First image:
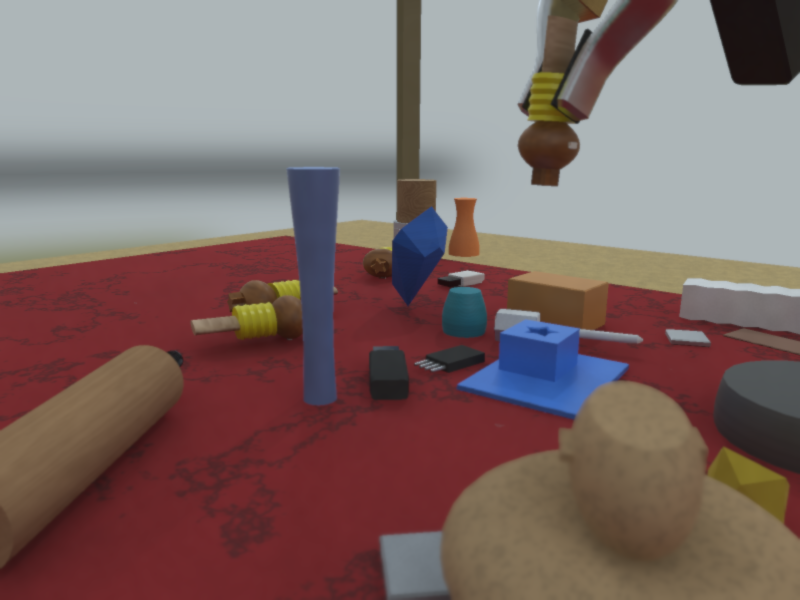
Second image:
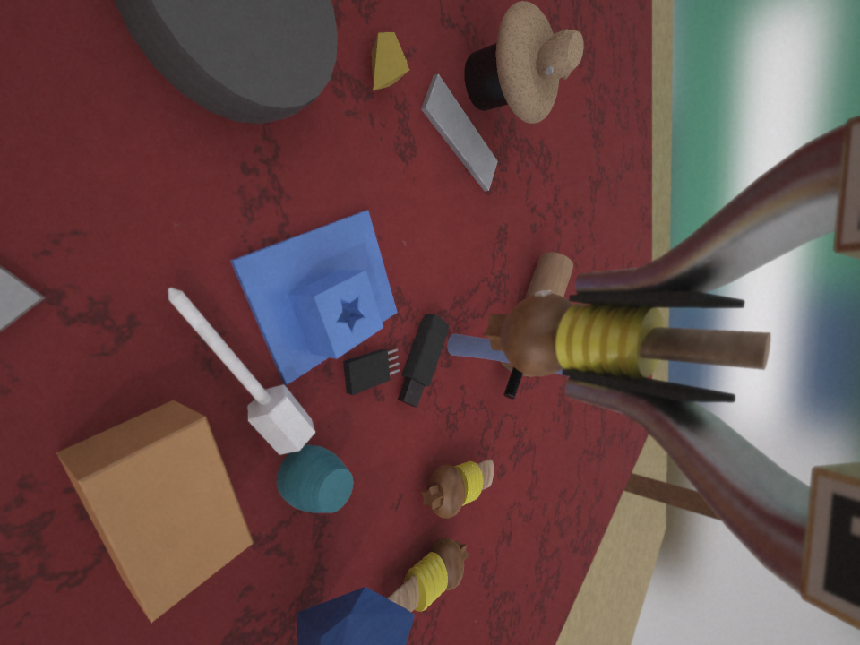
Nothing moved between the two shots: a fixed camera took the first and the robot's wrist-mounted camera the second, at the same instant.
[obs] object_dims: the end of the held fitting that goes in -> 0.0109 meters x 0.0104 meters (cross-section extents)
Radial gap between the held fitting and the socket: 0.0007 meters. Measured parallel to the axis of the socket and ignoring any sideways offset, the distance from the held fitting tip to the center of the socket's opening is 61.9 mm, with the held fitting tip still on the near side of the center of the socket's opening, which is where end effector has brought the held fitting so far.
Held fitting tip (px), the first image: (544, 185)
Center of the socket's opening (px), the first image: (540, 330)
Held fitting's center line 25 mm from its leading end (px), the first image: (551, 121)
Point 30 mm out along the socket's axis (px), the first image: (544, 262)
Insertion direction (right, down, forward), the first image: [0.00, 0.97, 0.24]
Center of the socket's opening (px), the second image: (351, 313)
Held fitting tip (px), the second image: (493, 330)
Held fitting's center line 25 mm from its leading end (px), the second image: (576, 336)
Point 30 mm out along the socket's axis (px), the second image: (409, 318)
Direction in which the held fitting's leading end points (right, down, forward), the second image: [-0.74, -0.05, 0.67]
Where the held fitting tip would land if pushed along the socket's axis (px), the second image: (354, 316)
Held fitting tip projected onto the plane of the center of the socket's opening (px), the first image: (535, 330)
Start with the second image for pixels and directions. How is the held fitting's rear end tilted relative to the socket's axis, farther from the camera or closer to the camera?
Closer
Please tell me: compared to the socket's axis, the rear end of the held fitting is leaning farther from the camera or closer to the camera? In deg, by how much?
3 degrees closer
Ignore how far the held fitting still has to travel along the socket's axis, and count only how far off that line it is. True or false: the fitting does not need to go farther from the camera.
True
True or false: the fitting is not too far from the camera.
False
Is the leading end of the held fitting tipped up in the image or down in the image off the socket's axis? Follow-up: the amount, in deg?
1 degree down
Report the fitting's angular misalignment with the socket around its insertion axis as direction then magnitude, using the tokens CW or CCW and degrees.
CW 14
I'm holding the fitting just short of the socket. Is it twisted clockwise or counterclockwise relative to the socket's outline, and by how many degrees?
Clockwise, 14 degrees.
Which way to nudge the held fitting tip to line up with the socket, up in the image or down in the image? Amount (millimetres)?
1.2 mm up
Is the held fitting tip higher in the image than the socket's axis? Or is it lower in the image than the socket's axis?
Lower
